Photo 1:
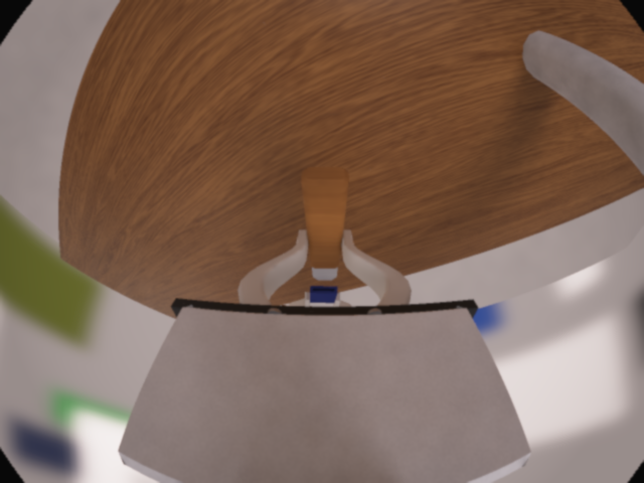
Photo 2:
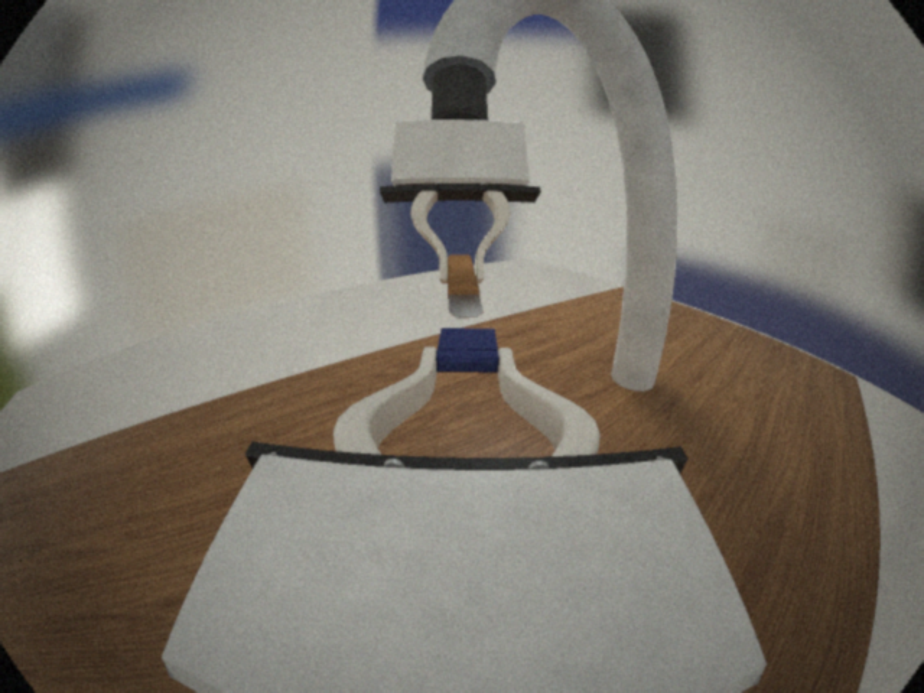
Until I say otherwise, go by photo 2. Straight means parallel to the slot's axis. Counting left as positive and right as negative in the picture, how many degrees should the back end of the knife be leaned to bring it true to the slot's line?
-4°
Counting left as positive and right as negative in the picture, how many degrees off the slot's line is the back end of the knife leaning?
4°
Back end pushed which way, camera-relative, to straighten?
Away from the camera.
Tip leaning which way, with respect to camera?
Away from the camera.
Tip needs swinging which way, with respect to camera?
Toward the camera.
